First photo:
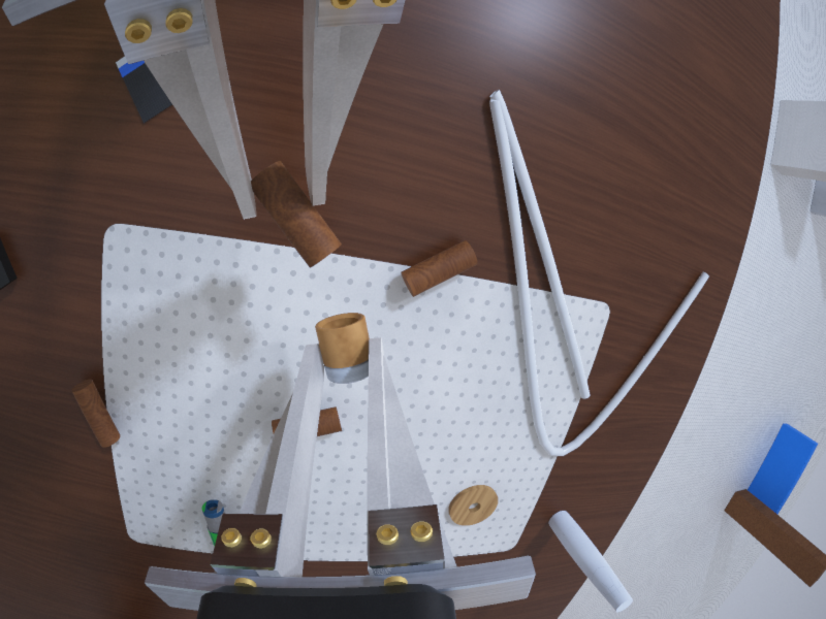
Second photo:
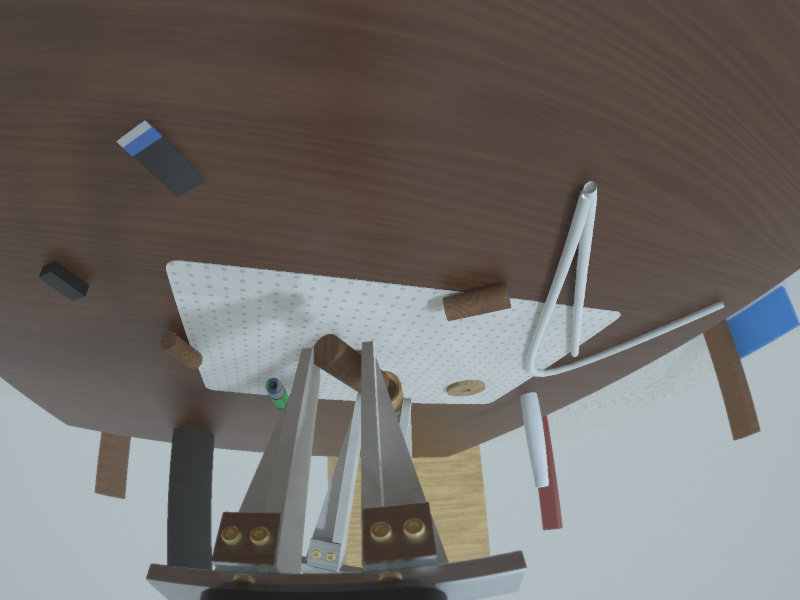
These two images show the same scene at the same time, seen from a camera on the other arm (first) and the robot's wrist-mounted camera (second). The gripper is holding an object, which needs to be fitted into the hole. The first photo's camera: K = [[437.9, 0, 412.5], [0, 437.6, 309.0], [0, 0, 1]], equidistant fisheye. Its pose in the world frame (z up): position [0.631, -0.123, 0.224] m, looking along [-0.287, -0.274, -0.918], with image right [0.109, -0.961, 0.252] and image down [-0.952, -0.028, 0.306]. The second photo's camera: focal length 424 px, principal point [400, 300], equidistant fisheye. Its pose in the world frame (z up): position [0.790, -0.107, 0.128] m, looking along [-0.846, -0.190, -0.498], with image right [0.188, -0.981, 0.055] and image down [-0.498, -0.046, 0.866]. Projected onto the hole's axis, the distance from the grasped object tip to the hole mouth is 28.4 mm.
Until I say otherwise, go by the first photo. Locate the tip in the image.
[325, 255]
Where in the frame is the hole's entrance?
[339, 320]
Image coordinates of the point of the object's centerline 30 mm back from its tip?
[277, 191]
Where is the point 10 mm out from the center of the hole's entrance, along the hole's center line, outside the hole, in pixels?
[334, 297]
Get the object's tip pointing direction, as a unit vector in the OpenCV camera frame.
[0.56, 0.77, 0.28]
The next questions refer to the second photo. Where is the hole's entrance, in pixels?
[382, 388]
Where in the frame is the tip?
[375, 384]
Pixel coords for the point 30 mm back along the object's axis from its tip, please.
[337, 358]
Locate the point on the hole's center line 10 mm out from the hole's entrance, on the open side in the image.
[380, 381]
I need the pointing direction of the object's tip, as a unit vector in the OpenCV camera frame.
[0.49, 0.51, 0.70]
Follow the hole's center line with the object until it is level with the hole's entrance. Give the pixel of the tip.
[382, 404]
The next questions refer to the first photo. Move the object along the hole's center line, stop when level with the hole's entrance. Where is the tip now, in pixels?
[340, 327]
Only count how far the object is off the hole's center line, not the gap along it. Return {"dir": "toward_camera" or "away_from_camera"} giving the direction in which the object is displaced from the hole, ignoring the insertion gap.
{"dir": "toward_camera"}
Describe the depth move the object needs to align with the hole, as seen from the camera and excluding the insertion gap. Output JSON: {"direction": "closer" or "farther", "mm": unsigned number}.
{"direction": "farther", "mm": 9.6}
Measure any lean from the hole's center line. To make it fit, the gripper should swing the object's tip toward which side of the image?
Left
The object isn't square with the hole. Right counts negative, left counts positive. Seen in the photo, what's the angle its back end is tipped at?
26°
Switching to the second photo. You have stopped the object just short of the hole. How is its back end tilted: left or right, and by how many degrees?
Left, 24°
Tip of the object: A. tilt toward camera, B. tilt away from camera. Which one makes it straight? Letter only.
B
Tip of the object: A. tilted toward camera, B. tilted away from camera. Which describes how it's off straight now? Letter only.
A
